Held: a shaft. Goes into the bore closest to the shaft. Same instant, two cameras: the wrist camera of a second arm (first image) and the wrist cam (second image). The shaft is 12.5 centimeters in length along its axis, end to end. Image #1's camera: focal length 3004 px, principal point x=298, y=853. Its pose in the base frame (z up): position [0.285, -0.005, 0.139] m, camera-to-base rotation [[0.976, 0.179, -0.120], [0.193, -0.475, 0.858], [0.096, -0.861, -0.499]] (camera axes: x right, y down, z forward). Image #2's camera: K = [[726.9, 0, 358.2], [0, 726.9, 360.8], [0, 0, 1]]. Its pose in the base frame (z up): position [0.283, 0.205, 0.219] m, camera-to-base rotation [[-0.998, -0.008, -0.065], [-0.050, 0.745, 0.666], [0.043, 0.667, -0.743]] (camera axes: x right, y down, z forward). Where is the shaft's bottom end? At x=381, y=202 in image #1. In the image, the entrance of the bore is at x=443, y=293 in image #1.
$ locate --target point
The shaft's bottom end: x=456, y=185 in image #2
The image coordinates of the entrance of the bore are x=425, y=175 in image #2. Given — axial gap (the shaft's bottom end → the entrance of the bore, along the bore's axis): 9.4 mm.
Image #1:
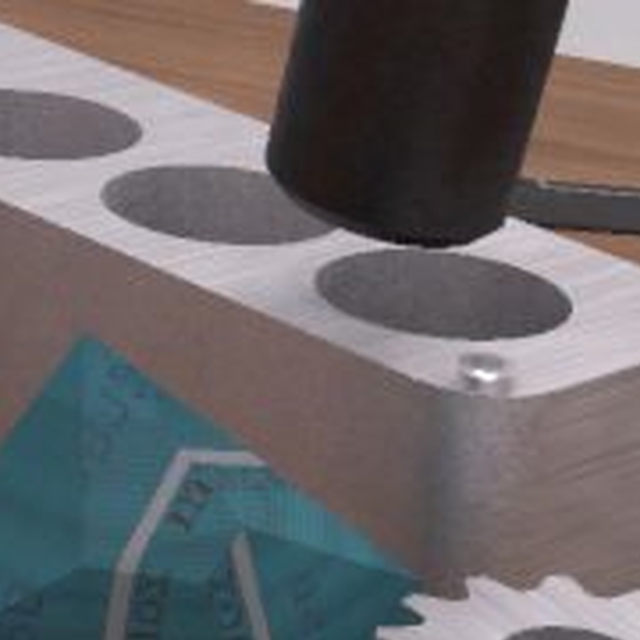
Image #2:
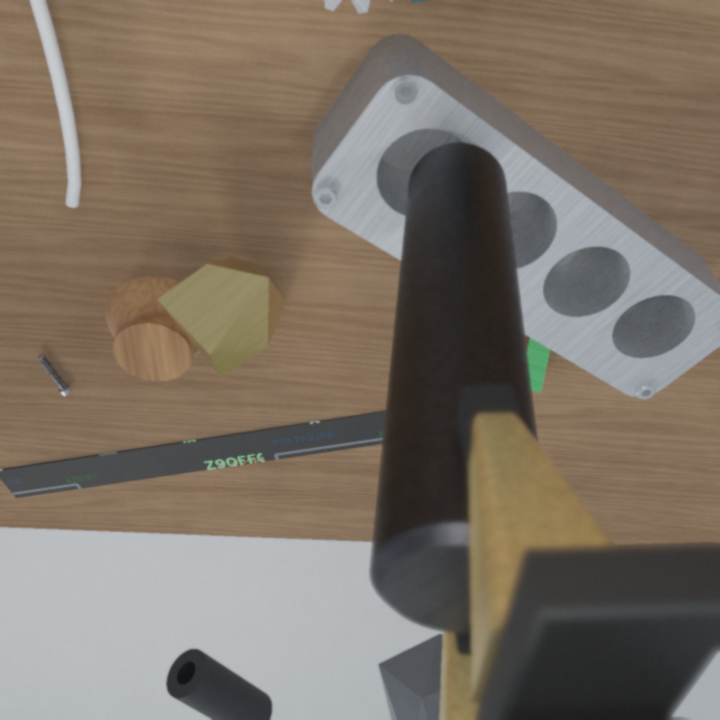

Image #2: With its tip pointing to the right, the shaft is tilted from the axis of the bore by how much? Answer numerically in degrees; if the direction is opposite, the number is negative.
7
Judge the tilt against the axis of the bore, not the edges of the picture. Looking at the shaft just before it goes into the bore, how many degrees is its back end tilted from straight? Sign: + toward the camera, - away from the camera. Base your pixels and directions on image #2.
+4°
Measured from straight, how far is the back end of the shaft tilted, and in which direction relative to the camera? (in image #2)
4°, toward the camera
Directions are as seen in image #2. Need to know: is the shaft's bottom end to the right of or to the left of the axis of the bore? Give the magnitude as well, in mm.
Right, 7.7 mm
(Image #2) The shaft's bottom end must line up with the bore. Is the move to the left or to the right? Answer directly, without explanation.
Left
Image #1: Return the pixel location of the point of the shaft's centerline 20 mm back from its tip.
x=429, y=18
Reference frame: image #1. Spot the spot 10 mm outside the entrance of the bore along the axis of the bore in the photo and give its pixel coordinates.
x=454, y=202
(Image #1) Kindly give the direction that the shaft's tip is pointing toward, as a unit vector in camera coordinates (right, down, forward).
[-0.23, 0.82, 0.53]
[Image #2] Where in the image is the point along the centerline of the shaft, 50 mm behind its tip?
x=457, y=290
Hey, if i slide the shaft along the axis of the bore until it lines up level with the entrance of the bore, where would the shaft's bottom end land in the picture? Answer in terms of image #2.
x=452, y=169
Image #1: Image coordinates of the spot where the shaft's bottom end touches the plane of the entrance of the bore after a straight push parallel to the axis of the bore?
x=371, y=288
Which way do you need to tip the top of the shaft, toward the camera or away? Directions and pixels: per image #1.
away
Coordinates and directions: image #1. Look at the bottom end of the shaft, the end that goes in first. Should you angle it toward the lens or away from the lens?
toward
